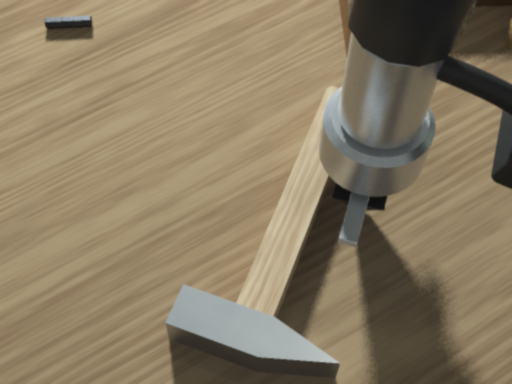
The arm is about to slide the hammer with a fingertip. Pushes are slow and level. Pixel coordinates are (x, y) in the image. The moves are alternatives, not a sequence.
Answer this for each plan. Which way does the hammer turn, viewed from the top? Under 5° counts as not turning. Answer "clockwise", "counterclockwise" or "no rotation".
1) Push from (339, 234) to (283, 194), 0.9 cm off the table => counterclockwise
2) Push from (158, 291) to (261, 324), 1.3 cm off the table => no rotation
